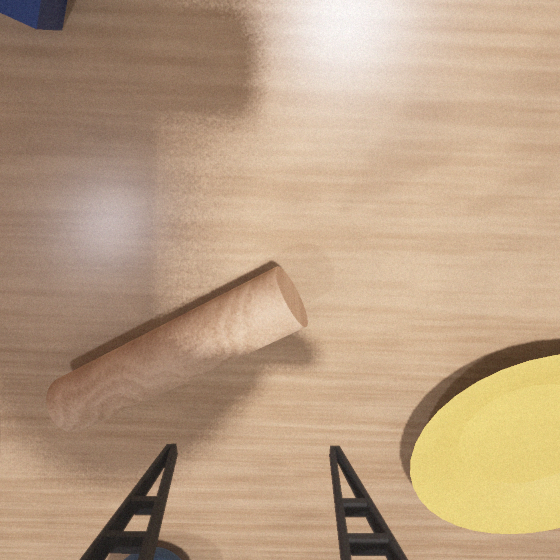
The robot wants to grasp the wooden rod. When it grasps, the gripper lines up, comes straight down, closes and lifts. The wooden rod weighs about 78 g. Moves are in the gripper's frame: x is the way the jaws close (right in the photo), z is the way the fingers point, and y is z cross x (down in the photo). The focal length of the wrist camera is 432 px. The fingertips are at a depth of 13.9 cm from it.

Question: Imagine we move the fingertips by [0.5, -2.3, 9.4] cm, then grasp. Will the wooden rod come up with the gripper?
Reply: No.

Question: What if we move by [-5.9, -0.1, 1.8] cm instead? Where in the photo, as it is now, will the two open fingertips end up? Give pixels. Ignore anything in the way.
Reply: [22, 402] and [160, 403]

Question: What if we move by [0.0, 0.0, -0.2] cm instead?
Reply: [175, 453] and [330, 455]
